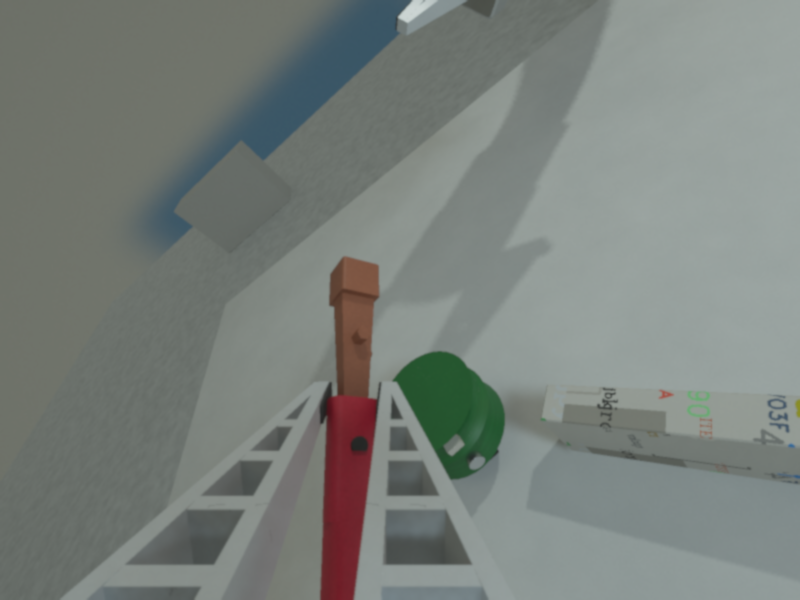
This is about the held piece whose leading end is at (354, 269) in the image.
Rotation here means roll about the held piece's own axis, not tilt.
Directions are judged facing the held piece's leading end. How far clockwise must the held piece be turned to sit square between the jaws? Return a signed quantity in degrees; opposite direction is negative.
29
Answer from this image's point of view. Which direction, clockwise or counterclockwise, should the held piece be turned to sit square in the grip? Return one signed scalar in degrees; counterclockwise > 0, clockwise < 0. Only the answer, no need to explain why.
29
